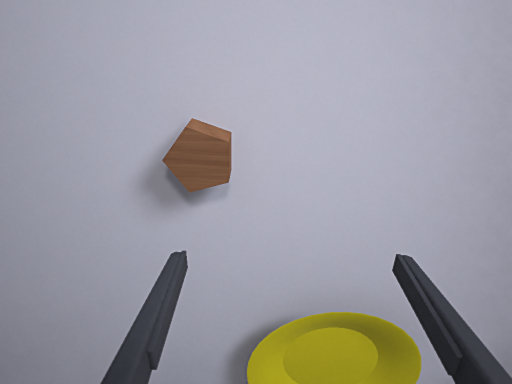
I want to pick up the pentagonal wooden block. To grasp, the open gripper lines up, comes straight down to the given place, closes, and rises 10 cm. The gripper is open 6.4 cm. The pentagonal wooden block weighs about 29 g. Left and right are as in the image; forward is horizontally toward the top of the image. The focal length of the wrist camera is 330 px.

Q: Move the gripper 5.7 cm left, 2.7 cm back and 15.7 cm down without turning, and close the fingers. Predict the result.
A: It's held firmly, and lifts cleanly.

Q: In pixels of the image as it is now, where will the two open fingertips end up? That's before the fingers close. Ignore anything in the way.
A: (157, 158) and (239, 159)

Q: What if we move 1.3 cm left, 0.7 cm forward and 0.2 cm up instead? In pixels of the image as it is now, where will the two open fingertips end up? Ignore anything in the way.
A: (139, 242) and (356, 246)

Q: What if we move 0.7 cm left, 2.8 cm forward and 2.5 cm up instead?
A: (114, 224) and (426, 229)
